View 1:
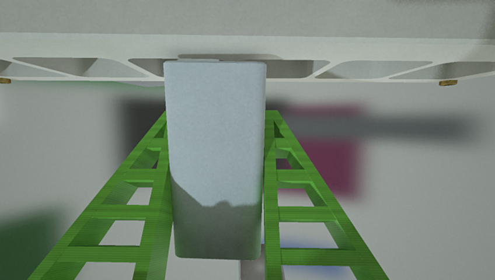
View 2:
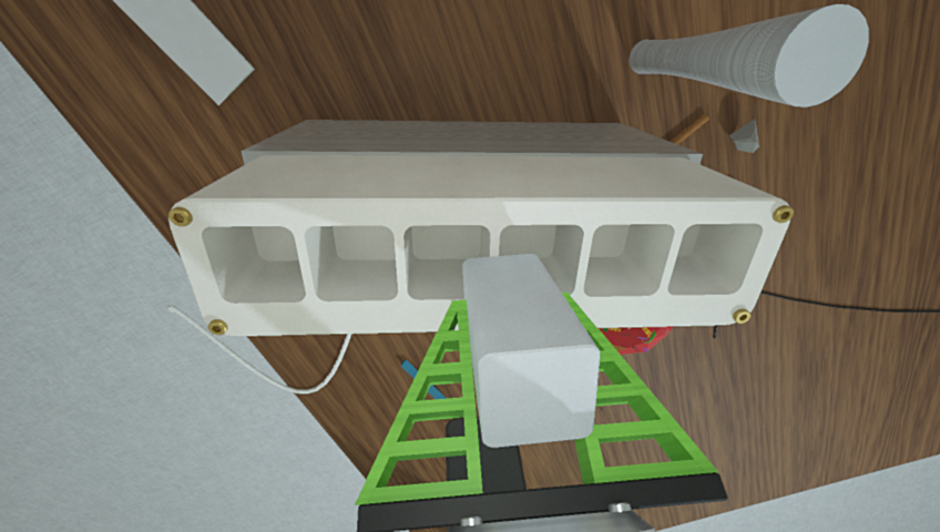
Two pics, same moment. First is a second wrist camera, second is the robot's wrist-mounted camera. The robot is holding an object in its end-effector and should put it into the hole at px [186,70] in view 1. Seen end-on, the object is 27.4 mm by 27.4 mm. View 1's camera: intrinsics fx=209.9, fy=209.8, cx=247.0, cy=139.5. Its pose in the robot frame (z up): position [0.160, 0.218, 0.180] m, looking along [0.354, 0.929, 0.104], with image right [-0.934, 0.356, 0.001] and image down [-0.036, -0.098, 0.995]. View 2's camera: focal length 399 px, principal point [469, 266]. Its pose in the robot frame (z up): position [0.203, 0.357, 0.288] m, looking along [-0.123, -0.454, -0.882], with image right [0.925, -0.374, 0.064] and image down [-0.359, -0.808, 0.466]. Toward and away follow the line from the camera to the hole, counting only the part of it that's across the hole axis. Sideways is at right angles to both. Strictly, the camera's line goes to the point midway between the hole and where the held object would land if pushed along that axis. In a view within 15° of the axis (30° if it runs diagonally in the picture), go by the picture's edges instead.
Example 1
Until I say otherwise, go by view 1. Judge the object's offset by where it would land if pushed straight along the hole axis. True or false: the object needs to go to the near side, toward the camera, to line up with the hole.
False
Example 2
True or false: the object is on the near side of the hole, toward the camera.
True
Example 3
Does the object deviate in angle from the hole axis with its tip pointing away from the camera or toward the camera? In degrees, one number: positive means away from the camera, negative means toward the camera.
-5.5
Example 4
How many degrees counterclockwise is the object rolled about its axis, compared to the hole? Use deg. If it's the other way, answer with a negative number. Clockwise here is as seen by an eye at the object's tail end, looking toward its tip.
3.9
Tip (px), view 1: [221, 68]
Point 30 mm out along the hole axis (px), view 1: [189, 152]
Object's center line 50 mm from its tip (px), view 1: [222, 212]
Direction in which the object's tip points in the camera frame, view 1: [0.01, -0.98, -0.20]
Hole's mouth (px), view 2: [539, 263]
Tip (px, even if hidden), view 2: [501, 290]
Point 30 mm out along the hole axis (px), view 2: [561, 310]
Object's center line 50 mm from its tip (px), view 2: [531, 377]
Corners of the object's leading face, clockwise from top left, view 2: [463, 259], [537, 253], [536, 318], [467, 324]
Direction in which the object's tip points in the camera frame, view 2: [-0.08, -0.38, 0.92]
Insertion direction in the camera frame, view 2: [-0.06, -0.47, 0.88]
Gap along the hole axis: 1.6 mm
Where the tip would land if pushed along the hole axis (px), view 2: [500, 288]
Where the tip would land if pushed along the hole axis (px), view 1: [221, 63]
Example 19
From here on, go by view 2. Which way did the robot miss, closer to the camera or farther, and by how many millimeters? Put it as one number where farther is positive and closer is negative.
+4.7 mm
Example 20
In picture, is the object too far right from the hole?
No
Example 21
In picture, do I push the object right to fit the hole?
Yes
